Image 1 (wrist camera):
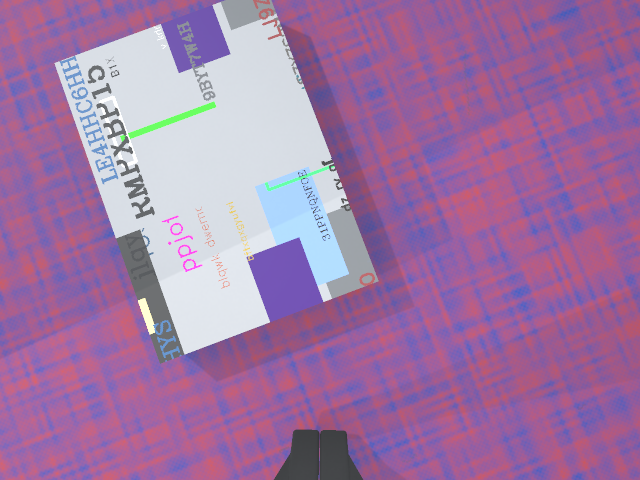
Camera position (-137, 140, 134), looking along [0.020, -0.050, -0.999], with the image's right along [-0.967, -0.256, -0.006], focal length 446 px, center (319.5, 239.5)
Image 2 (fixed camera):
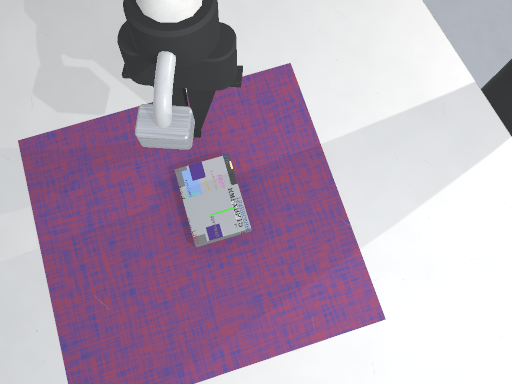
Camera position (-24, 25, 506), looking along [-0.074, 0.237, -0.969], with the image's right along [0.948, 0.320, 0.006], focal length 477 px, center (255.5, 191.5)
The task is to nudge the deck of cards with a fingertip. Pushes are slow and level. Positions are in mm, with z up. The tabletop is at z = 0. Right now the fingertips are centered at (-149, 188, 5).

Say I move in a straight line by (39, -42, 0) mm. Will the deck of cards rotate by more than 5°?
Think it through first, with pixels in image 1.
The push goes from (319, 441) to (225, 260).
In image 1, it goes mostly up.
The center of mass is at (221, 176). Projected to the push's height, it's at (224, 179).
The push's line passes left of the center of mass.
Pushing up, left of the center of mass, turns it clockwise.
Answer: Yes
